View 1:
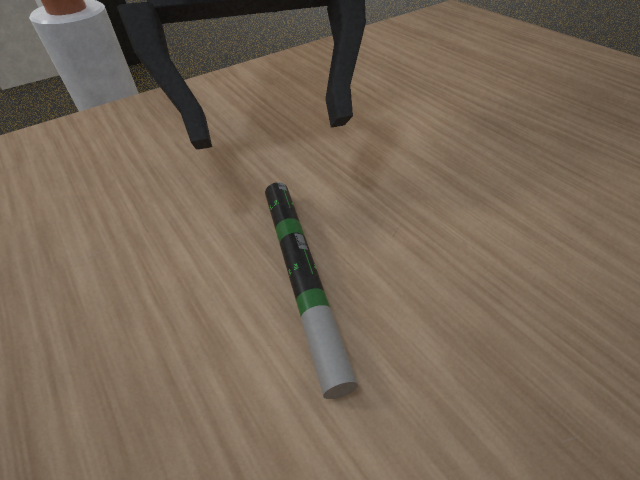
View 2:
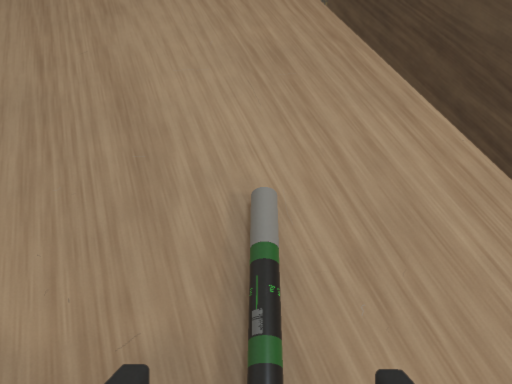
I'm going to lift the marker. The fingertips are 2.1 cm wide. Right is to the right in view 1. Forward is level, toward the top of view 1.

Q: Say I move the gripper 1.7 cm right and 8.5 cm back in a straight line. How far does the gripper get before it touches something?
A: All the way
